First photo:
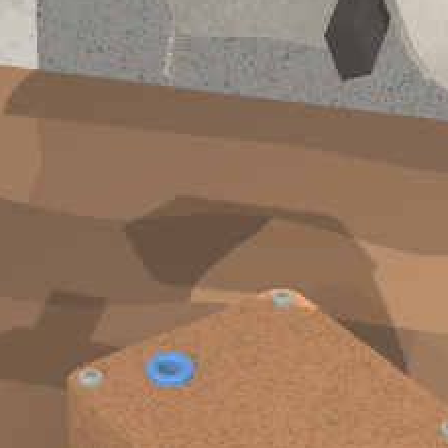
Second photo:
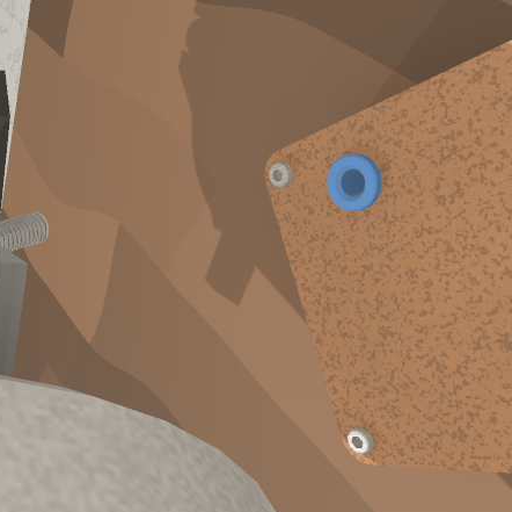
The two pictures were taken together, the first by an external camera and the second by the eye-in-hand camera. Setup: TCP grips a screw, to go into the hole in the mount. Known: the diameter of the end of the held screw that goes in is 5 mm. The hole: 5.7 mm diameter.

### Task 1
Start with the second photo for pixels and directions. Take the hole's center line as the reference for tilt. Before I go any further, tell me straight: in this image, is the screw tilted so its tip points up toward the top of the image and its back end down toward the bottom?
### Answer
Yes
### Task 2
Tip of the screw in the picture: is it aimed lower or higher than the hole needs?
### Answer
higher
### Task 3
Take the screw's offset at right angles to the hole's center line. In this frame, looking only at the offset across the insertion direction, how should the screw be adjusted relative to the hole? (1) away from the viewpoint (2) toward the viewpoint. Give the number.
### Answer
1
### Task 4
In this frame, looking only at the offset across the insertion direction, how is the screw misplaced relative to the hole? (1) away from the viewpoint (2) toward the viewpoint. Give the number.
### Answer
2
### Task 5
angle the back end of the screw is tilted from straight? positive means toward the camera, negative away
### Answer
+8°
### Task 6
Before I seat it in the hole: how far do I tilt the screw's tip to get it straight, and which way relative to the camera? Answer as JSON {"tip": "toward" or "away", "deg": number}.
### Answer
{"tip": "toward", "deg": 8}
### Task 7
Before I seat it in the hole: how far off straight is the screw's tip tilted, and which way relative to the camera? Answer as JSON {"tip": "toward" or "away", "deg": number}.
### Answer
{"tip": "away", "deg": 8}
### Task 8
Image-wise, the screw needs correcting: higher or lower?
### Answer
Lower
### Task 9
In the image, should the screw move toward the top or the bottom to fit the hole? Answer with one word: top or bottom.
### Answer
bottom
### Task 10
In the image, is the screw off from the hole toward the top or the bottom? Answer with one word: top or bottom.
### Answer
top
